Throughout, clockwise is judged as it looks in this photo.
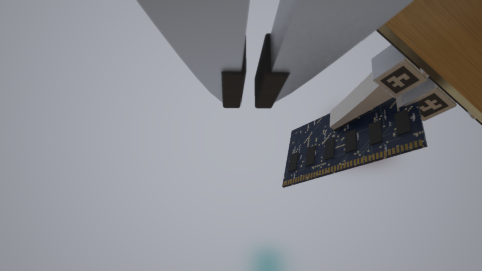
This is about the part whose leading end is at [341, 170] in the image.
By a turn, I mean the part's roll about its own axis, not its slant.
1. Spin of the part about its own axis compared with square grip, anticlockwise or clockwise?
Clockwise
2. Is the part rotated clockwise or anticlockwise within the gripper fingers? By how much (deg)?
Clockwise, 9.4°
